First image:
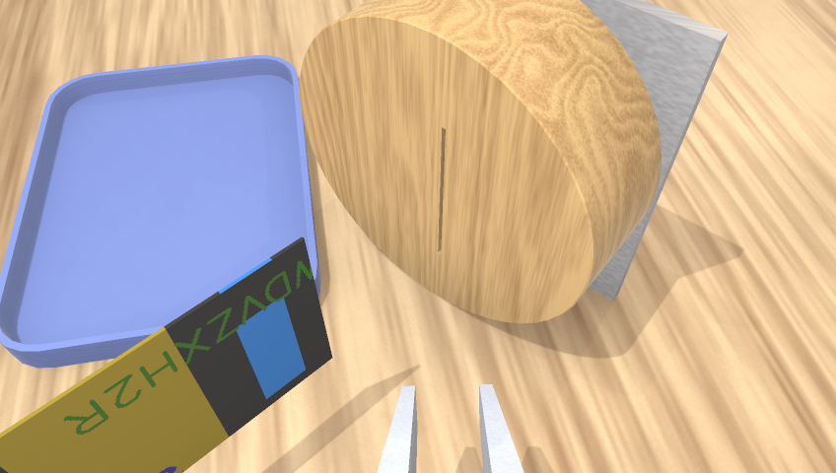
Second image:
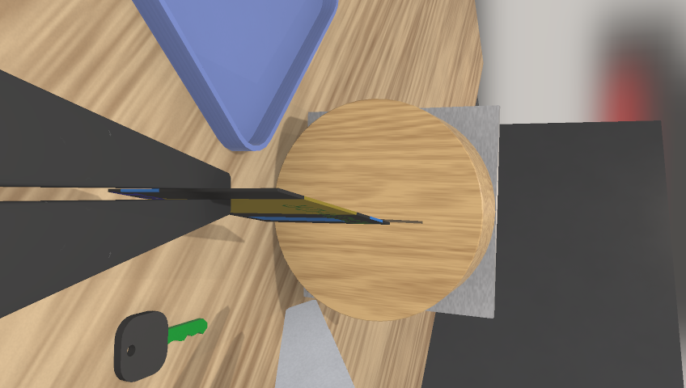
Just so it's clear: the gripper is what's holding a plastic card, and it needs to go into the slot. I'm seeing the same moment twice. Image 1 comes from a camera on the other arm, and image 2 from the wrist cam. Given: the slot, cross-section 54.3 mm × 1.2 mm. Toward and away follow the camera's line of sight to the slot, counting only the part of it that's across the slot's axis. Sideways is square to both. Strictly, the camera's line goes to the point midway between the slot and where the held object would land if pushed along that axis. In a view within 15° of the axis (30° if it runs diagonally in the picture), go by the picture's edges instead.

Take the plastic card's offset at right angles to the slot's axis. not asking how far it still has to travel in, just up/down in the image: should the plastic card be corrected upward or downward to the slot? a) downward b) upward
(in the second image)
a

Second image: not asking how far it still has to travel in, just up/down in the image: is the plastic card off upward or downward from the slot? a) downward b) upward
b

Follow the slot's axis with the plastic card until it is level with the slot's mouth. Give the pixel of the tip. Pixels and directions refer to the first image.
(437, 193)

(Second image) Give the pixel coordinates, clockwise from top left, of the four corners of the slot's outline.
(319, 216), (420, 220), (420, 223), (319, 218)

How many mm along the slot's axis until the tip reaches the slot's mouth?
49.6 mm

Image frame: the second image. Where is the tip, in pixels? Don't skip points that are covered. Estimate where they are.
(325, 222)

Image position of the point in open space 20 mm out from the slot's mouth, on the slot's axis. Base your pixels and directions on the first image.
(397, 238)

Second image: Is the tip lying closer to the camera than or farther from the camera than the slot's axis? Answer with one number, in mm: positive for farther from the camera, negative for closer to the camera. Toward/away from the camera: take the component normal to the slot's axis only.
-1.0

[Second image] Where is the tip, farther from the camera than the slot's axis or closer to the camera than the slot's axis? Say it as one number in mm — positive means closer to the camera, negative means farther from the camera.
1.0

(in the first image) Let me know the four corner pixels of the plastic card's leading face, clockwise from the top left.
(303, 240), (305, 242), (332, 355), (330, 353)

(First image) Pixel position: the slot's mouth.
(441, 197)

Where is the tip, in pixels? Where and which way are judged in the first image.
(319, 304)

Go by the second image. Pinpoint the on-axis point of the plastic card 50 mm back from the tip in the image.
(260, 207)

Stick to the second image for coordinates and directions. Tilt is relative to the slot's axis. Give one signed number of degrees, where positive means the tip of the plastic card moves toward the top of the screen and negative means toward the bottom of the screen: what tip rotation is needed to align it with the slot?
8

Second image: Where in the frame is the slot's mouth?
(367, 219)

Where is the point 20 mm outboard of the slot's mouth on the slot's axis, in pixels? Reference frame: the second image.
(352, 221)

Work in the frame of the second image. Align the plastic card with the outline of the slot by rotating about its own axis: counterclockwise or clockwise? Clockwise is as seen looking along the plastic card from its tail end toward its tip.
Clockwise

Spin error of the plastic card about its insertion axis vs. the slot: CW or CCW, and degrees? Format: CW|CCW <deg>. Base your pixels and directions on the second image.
CCW 2

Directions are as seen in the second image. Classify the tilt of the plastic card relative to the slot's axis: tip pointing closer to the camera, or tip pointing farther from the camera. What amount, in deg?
Farther, 2°

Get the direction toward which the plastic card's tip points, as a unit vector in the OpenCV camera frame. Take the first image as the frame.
[0.74, -0.53, 0.42]

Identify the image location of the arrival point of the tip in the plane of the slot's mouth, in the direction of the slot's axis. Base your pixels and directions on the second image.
(369, 217)

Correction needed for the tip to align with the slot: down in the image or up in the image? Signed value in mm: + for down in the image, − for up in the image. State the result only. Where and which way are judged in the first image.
1.5
